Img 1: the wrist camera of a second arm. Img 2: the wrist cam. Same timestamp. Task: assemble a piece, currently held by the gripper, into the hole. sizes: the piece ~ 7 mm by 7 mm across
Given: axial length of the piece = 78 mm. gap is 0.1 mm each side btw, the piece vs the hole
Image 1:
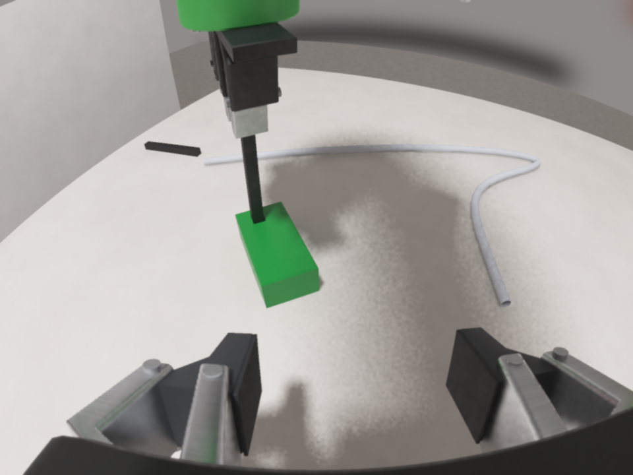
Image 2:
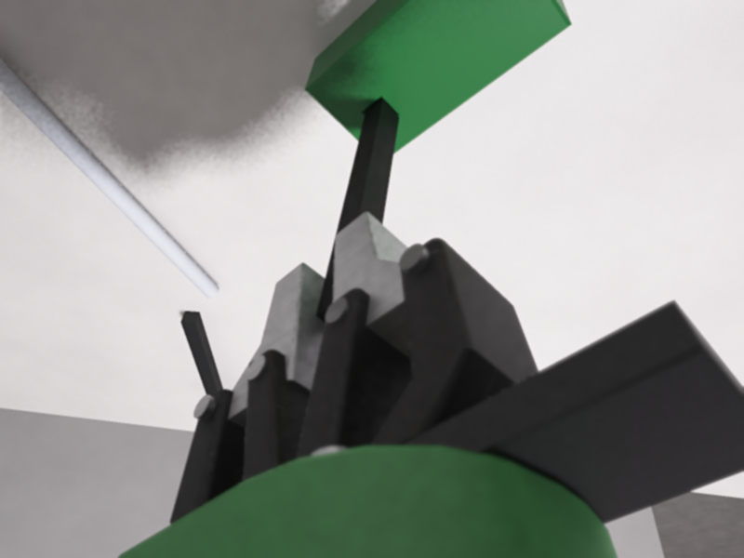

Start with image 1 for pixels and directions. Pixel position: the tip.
(257, 218)
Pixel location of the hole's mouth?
(258, 218)
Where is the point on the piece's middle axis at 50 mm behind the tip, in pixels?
(248, 147)
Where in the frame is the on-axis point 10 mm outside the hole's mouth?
(256, 206)
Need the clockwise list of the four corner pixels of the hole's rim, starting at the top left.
(251, 216), (262, 213), (265, 220), (254, 223)
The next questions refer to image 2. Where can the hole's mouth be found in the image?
(380, 113)
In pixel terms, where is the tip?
(382, 115)
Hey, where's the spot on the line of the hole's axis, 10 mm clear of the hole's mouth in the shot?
(377, 132)
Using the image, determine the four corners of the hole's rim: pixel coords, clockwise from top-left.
(362, 112), (381, 97), (398, 114), (379, 129)
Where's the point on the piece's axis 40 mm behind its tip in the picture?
(365, 199)
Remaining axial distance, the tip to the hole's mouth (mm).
0.3 mm
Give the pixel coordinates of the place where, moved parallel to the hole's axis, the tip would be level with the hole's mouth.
(382, 115)
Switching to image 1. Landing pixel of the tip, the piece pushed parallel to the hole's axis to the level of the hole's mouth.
(257, 219)
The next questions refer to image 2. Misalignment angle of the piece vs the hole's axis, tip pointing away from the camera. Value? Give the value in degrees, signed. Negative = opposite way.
2
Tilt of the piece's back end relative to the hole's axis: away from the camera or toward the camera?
toward
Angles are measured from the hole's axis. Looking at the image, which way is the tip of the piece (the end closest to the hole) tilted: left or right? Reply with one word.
right
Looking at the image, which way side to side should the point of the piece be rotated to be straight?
Left
